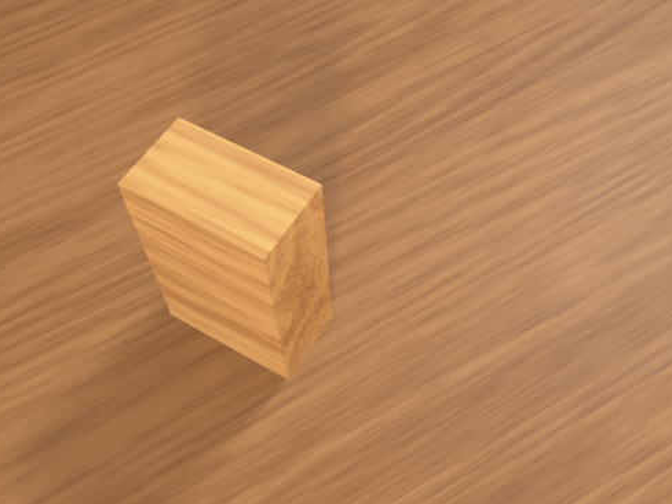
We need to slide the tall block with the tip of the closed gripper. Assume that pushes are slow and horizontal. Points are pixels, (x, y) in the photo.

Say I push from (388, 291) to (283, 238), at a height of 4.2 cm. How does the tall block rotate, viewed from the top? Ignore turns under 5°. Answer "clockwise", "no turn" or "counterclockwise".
counterclockwise
